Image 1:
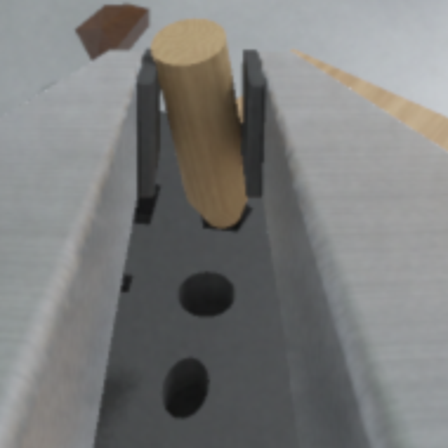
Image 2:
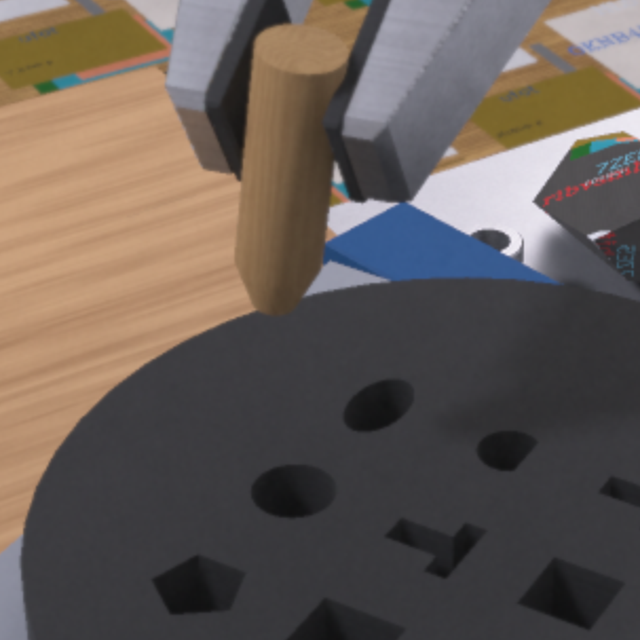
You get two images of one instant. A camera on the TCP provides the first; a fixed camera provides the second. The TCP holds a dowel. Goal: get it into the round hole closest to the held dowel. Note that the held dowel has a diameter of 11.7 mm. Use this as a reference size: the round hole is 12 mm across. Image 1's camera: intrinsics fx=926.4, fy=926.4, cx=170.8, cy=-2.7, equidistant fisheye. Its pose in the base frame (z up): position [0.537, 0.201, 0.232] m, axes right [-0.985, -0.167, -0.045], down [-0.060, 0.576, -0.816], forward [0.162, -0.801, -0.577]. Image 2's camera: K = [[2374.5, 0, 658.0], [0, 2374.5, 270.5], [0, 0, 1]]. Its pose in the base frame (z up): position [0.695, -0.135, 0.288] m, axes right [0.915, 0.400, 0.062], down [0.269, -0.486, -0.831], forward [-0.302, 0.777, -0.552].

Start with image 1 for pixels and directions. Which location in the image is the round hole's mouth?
[206, 294]
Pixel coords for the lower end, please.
[223, 214]
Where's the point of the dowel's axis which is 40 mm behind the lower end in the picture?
[188, 41]
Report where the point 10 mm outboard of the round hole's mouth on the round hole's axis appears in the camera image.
[205, 264]
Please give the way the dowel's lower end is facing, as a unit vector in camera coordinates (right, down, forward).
[0.17, 0.81, 0.56]
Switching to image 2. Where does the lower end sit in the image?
[274, 301]
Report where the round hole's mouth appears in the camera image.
[293, 490]
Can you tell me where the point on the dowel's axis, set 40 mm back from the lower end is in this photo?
[301, 50]
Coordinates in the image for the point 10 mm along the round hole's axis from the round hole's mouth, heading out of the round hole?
[292, 434]
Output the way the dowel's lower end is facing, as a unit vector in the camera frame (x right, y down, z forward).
[-0.18, 0.79, 0.58]
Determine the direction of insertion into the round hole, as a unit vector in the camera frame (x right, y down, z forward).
[-0.06, 0.83, 0.55]
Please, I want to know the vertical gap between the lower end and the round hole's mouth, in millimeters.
29.0 mm
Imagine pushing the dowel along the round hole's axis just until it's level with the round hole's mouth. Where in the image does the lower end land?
[279, 470]
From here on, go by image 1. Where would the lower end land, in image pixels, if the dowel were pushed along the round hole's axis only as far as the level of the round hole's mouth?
[224, 307]
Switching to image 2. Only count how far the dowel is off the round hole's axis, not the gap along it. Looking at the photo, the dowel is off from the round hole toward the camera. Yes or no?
No
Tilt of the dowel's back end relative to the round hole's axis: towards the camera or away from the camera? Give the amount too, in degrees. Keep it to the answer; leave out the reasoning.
towards, 4°
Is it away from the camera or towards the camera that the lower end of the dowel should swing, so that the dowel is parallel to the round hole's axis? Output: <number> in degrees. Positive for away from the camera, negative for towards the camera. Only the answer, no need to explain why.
-4
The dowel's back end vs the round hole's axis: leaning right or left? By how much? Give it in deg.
right, 6°
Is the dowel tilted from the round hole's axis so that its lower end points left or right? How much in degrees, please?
left, 6°
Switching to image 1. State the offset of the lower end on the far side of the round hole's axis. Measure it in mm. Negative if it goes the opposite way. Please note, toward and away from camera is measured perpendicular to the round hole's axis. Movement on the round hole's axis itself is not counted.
-3.5
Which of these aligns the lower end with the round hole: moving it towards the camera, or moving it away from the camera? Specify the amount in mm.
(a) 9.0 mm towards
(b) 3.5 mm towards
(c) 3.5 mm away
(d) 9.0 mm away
c
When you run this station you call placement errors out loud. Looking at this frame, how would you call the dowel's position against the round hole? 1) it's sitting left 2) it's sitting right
2
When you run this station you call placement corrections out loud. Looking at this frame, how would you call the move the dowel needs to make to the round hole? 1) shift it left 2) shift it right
1
